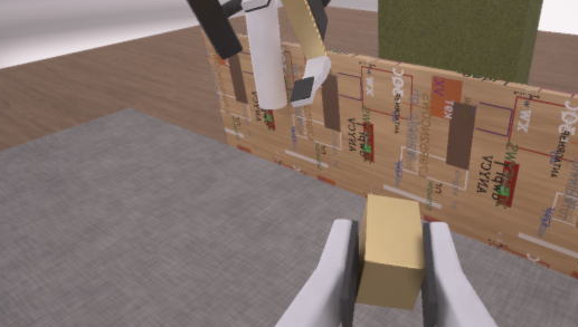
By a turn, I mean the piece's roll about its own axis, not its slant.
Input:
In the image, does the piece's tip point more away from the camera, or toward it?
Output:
Away

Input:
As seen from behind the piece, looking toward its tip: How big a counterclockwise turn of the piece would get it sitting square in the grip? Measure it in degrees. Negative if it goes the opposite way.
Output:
10

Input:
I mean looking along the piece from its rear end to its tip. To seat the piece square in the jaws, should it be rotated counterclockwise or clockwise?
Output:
Counterclockwise

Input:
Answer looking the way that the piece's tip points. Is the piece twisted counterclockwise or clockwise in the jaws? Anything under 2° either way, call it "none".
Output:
Clockwise
